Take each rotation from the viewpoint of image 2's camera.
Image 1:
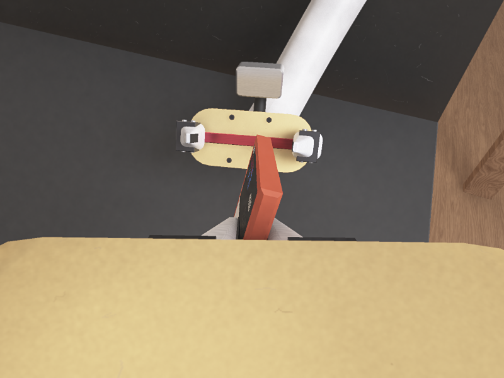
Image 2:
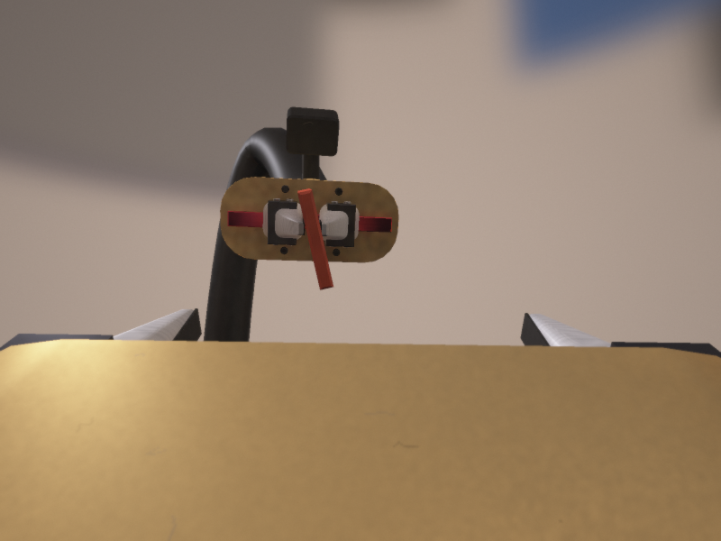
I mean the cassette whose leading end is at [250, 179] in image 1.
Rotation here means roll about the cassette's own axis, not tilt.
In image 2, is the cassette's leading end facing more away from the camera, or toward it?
Toward
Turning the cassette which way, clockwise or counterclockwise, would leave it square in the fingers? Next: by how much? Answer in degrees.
15° clockwise
